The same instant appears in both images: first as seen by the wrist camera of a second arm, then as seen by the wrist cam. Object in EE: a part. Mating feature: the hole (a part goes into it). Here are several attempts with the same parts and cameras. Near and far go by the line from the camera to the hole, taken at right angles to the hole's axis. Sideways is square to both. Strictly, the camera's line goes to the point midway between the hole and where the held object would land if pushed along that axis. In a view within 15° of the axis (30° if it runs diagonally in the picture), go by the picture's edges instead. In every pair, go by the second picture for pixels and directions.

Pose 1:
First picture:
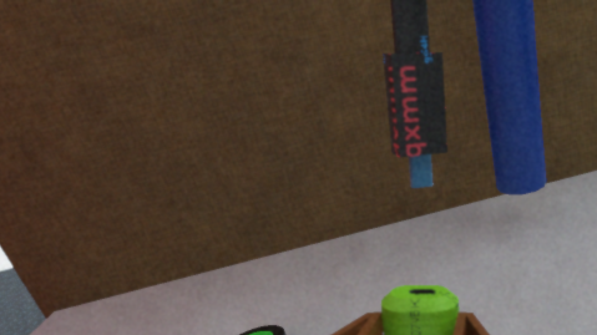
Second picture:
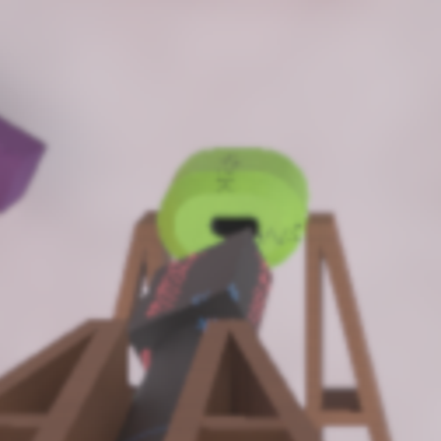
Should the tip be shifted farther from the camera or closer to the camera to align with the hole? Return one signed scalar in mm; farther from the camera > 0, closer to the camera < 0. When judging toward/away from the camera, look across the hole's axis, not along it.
+3.8
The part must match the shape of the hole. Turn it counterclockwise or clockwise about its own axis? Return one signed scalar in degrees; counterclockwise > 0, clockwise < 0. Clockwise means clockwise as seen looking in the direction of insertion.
-25
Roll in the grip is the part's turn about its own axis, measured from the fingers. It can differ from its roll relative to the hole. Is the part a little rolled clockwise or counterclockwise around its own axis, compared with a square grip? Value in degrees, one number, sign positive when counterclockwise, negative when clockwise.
+25
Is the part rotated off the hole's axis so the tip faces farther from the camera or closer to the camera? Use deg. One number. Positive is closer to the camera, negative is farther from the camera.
+1
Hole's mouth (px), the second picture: [234, 226]
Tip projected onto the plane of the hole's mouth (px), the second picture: [240, 197]

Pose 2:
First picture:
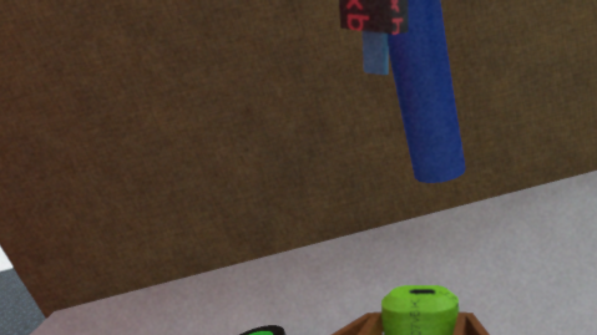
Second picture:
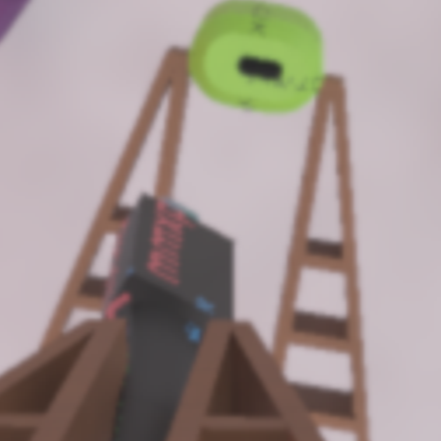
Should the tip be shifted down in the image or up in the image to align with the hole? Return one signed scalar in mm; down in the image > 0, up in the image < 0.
-6.1
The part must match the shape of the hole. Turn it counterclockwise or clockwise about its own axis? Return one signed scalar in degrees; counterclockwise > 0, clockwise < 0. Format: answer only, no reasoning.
+21
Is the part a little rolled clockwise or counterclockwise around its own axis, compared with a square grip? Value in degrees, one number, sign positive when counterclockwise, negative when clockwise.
-32
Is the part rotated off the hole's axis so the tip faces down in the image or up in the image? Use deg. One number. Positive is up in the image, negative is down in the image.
+6
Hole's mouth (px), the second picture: [260, 68]
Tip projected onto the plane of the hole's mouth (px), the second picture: [211, 111]

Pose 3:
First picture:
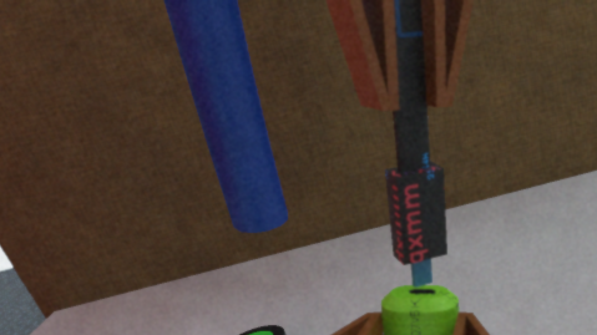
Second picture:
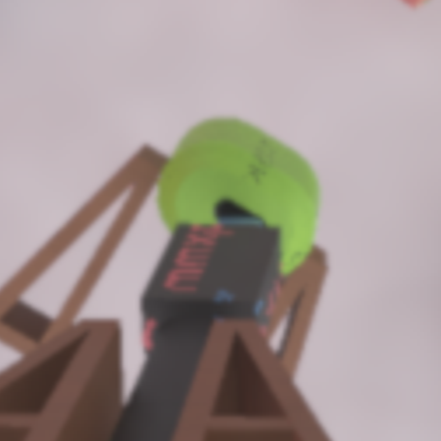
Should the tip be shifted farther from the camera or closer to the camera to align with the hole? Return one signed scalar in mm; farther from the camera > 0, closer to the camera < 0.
-0.1
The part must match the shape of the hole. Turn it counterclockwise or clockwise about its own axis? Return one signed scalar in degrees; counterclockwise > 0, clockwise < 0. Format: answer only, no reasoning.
-31
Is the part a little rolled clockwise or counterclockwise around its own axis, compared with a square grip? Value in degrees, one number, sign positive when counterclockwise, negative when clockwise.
0
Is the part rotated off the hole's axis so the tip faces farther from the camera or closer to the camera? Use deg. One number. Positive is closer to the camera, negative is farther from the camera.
+6
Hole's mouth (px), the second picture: [239, 219]
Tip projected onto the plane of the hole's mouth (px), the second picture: [241, 220]

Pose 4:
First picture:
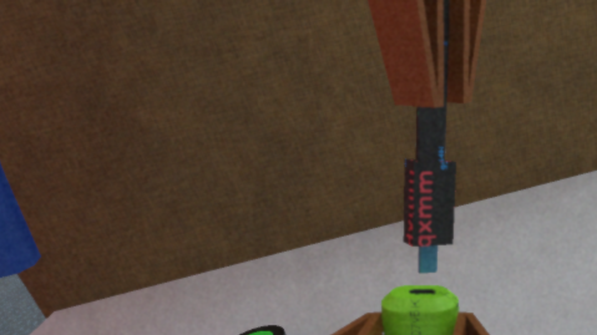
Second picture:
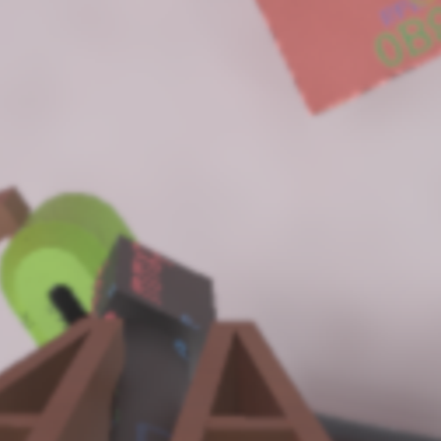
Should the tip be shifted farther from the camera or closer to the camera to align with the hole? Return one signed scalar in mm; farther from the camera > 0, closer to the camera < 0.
+9.8
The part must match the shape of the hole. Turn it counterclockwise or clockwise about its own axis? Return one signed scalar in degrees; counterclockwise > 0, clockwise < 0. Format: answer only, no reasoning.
-29
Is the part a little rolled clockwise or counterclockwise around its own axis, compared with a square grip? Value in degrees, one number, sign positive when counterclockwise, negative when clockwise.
-29
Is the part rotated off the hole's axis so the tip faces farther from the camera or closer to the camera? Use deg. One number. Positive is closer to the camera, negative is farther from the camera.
-4
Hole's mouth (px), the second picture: [70, 308]
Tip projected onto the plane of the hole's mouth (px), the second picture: [154, 259]

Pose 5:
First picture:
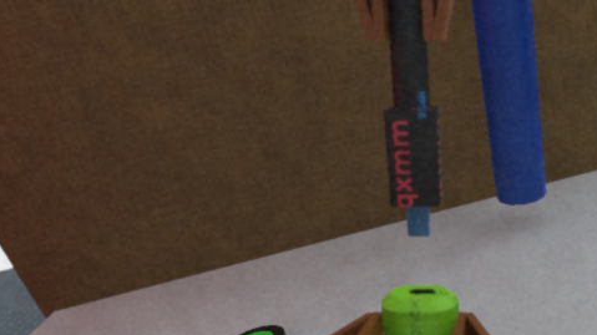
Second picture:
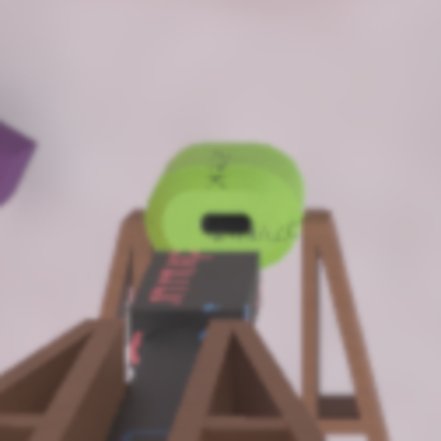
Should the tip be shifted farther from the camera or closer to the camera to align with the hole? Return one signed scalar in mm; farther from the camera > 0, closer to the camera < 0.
0.0
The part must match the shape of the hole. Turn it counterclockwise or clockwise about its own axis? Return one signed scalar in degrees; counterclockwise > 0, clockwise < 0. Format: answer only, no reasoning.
0
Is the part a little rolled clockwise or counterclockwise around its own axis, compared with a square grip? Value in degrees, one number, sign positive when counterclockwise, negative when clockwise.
0
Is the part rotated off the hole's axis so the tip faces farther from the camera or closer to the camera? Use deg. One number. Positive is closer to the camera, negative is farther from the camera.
0
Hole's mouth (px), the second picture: [226, 224]
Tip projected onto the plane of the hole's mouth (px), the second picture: [226, 224]

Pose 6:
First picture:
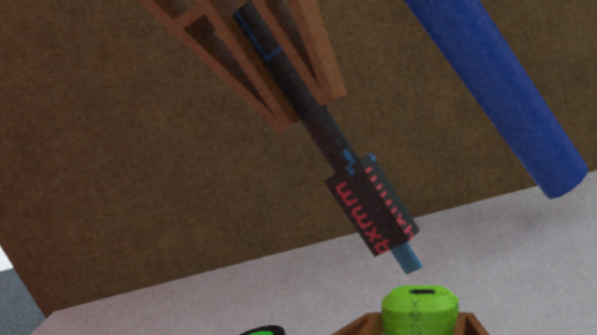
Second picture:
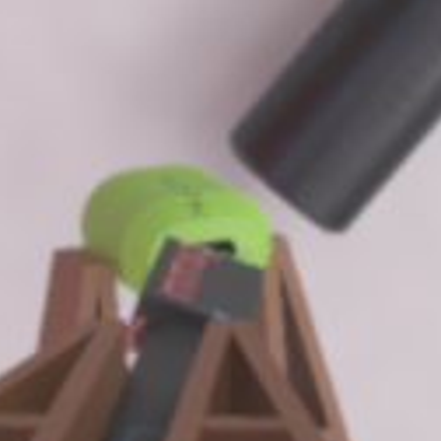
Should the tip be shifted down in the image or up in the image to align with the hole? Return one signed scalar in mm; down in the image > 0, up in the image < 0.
+1.3
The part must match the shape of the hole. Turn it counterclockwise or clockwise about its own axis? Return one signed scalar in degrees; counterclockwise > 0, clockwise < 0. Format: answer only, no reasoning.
+19
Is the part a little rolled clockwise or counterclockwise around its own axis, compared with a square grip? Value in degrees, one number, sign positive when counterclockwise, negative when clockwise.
-19
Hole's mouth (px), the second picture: [211, 253]
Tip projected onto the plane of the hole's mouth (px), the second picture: [197, 245]
